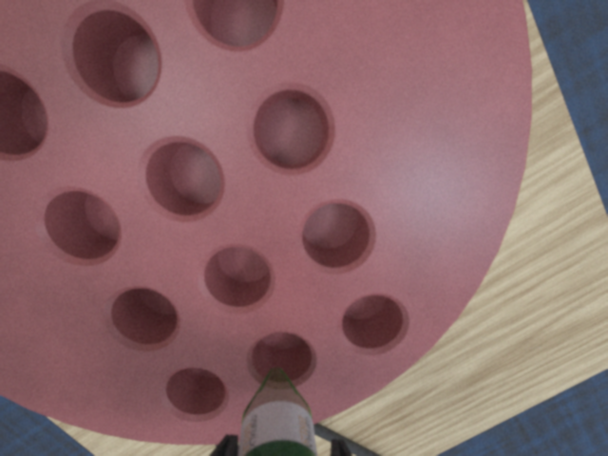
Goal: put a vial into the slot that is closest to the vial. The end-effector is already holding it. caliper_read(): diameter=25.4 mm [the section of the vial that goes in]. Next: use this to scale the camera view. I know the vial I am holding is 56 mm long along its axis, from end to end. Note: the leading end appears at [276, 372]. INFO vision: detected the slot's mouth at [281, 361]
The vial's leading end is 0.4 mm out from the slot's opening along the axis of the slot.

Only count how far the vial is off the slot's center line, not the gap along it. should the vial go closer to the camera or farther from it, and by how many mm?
closer to the camera, 5.9 mm

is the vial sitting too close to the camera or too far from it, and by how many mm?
too far from the camera, 5.9 mm

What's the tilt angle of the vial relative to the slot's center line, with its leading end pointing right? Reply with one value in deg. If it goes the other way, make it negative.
-4

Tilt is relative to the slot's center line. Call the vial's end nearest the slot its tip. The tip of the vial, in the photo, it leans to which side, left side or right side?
left
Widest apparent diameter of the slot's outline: 61 px
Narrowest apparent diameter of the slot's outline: 51 px
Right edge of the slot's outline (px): [312, 362]
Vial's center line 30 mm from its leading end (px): [277, 437]
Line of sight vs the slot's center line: 41°
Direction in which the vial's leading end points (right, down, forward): [-0.11, -0.27, 0.96]
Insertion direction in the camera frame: [-0.04, -0.28, 0.96]
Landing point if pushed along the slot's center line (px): [276, 372]
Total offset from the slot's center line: 6.4 mm
